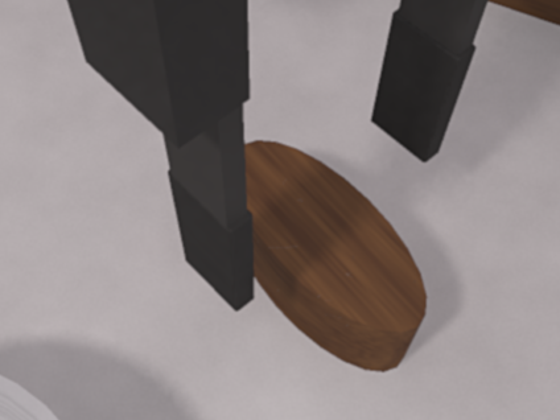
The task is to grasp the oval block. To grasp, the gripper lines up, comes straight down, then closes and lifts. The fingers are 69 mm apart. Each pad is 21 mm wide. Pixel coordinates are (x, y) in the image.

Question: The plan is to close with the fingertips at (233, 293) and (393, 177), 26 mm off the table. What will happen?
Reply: It's held firmly, and lifts cleanly.
